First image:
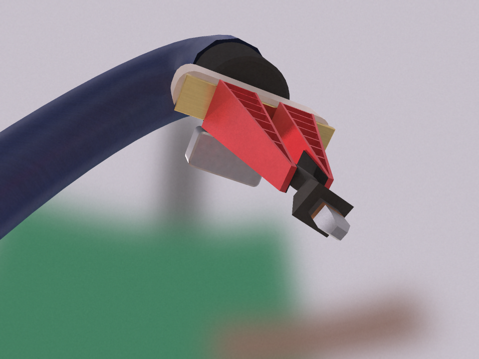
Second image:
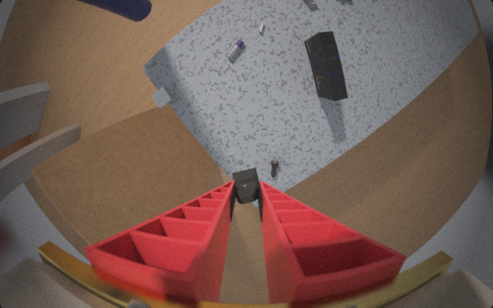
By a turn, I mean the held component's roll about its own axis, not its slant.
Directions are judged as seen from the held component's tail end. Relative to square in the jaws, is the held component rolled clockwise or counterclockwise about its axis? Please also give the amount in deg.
Counterclockwise, 15°

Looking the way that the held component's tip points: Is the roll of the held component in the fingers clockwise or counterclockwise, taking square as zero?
Counterclockwise

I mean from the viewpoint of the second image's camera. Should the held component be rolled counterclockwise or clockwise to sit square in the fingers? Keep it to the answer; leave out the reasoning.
Clockwise
